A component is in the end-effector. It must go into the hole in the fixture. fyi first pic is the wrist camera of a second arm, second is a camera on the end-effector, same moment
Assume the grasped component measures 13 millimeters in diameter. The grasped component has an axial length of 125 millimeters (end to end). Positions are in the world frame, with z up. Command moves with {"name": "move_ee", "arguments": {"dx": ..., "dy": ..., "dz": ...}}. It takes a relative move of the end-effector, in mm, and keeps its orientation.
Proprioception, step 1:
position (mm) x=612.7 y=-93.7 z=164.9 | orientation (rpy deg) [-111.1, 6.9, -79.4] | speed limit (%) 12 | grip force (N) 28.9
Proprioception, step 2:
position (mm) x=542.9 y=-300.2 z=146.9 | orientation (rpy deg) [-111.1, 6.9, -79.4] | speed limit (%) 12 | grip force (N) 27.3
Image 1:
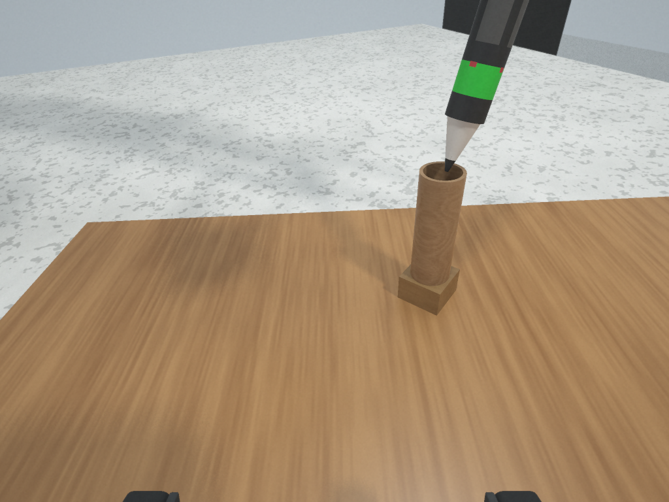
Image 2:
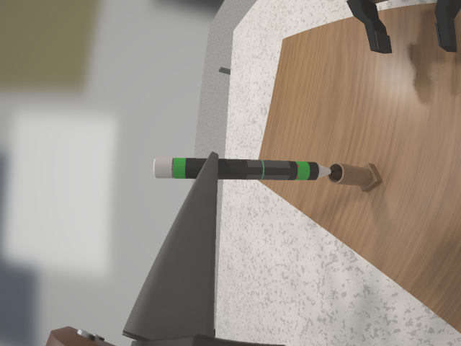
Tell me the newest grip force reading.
27.3 N

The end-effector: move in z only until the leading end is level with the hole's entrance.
{"name": "move_ee", "arguments": {"dx": 0.0, "dy": 0.0, "dz": -0.3}}

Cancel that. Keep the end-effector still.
{"name": "move_ee", "arguments": {"dx": 0.0, "dy": 0.0, "dz": 0.0}}
